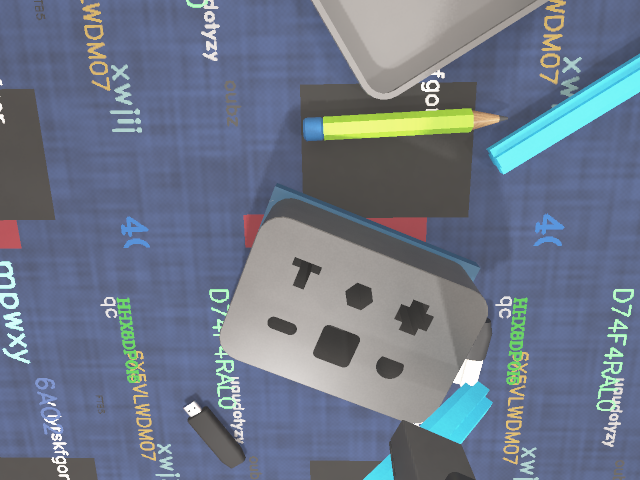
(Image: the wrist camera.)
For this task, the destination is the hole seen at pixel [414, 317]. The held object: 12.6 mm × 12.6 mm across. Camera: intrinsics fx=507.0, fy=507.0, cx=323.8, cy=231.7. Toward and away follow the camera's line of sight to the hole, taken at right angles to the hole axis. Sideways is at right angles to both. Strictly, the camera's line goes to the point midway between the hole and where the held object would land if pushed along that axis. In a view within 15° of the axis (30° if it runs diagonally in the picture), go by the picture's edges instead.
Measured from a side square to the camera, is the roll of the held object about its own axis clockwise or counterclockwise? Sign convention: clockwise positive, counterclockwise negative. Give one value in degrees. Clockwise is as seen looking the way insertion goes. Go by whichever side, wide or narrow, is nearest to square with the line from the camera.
-7.7
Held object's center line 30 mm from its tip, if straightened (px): [498, 447]
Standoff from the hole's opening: 0.8 cm
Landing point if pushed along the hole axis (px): [471, 386]
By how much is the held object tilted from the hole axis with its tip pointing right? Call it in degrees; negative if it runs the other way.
+24.7
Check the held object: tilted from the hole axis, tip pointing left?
No
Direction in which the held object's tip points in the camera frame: [0.55, -0.05, 0.83]
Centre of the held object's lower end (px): [475, 397]
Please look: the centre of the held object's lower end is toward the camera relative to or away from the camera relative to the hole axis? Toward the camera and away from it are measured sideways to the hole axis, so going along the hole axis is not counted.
Away
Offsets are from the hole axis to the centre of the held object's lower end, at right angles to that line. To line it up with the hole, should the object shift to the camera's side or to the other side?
the camera's side
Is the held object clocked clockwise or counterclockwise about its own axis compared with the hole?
Clockwise
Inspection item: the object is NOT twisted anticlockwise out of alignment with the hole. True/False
True
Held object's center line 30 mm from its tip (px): [450, 424]
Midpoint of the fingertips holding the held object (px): [407, 472]
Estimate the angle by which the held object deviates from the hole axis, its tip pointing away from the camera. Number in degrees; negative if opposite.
+23.3
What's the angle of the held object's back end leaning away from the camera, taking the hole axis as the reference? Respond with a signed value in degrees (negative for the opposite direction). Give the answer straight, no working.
-23.3
